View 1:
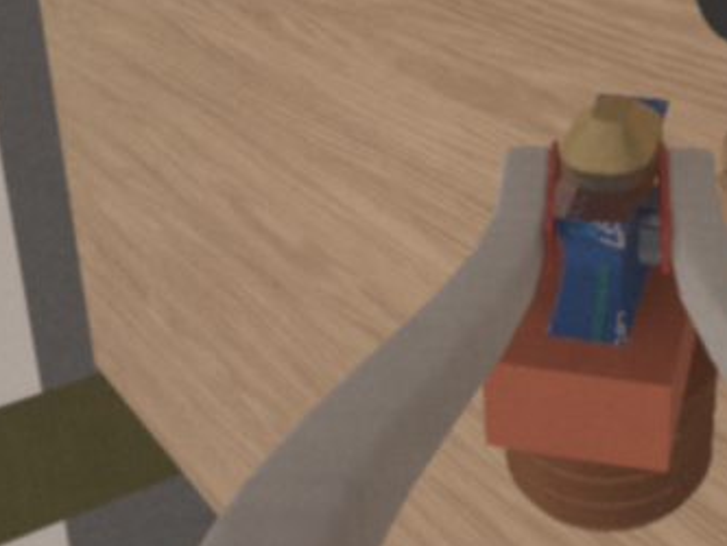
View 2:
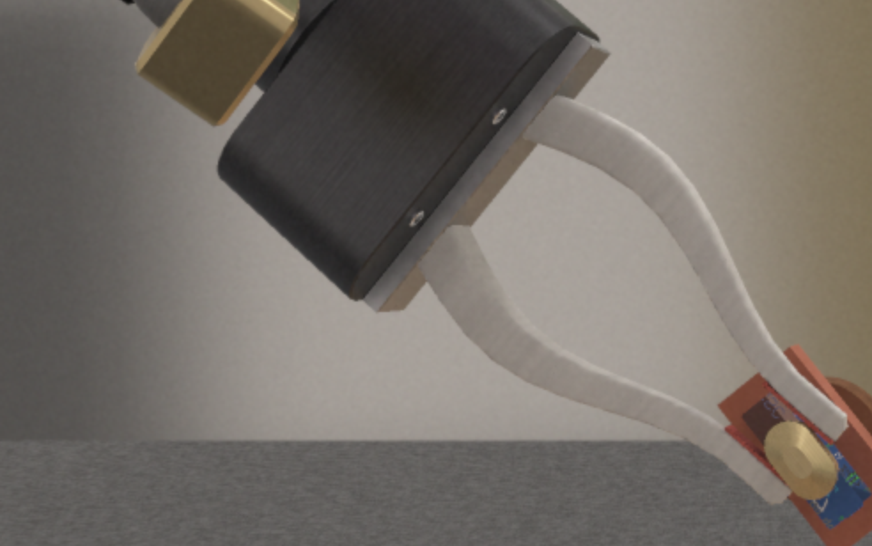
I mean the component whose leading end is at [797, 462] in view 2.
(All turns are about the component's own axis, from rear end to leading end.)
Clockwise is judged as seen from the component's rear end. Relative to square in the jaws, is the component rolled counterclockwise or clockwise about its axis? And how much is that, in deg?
counterclockwise, 11 degrees
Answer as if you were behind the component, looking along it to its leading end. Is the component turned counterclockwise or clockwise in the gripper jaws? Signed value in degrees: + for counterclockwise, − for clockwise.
11
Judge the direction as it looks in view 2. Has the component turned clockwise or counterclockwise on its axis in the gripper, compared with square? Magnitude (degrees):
clockwise, 11 degrees
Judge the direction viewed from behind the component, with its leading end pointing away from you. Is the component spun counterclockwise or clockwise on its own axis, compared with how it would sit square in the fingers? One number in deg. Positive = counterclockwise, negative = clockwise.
11
